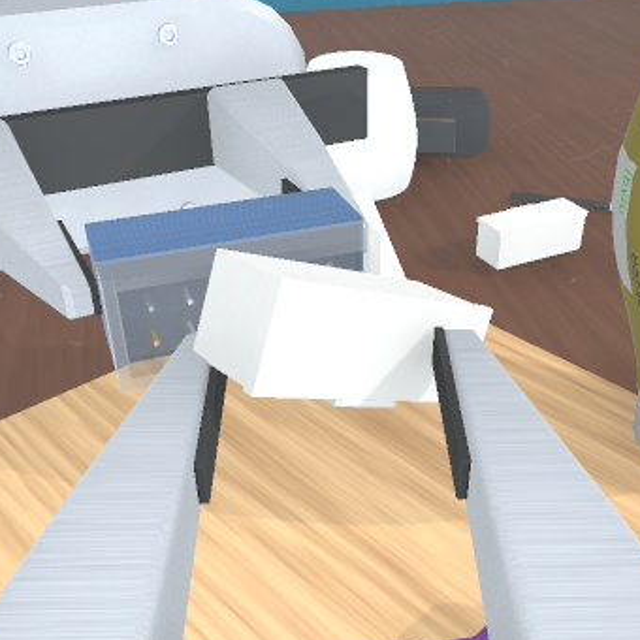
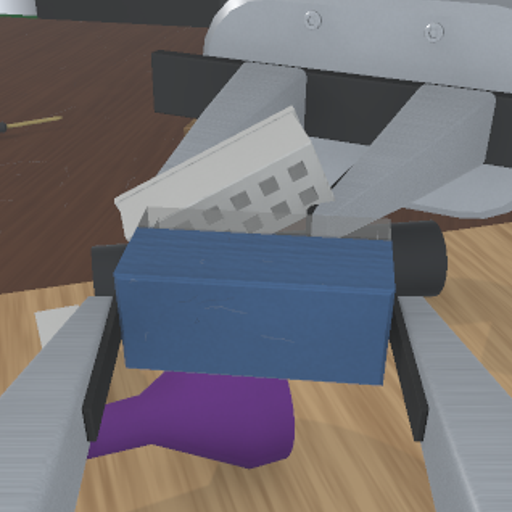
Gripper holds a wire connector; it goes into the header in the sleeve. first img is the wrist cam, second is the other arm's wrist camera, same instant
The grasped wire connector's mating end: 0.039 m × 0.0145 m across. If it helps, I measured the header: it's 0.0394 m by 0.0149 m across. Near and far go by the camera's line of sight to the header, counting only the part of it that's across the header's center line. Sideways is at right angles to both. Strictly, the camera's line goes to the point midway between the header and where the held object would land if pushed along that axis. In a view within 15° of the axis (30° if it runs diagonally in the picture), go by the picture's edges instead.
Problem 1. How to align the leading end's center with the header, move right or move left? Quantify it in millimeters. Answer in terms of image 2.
right, 8 mm
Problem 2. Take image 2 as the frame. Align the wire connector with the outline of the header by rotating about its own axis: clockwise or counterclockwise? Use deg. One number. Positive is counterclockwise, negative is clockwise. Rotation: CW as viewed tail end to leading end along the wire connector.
24
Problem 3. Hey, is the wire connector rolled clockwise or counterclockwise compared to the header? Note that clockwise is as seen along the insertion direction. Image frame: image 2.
clockwise
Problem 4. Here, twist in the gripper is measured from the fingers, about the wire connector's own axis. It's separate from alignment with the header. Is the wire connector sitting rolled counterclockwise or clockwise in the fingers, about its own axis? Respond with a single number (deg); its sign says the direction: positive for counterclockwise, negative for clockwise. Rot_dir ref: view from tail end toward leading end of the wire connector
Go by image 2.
-21
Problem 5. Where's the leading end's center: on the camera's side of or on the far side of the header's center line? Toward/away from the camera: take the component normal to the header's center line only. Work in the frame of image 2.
camera's side
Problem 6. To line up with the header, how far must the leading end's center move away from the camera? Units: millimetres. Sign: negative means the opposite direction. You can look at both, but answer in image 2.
1
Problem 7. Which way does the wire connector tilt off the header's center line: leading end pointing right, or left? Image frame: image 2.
right
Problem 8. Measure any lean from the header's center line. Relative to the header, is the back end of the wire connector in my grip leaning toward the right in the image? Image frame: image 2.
No
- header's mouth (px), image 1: (251, 313)
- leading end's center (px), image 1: (313, 313)
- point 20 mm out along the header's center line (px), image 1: (288, 377)
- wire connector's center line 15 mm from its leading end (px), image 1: (380, 346)
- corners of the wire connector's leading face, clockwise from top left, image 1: (215, 247), (416, 280), (390, 365), (191, 352)
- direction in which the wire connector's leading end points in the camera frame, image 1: [-0.62, -0.37, 0.69]
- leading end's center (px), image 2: (233, 220)
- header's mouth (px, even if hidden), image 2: (266, 258)
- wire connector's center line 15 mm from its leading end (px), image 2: (218, 183)
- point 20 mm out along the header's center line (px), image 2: (276, 210)
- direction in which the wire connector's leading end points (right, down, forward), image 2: [0.23, 0.62, -0.75]
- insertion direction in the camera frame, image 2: [-0.11, 0.59, -0.80]
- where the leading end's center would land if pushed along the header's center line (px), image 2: (226, 242)
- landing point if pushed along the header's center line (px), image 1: (295, 288)
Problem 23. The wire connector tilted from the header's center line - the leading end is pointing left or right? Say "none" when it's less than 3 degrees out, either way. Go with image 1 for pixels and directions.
left
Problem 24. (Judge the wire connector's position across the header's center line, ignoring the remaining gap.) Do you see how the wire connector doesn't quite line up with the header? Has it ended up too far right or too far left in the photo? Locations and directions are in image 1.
It's ended up too far right.
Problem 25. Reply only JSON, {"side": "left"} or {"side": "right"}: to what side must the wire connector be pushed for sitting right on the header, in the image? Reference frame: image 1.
{"side": "left"}
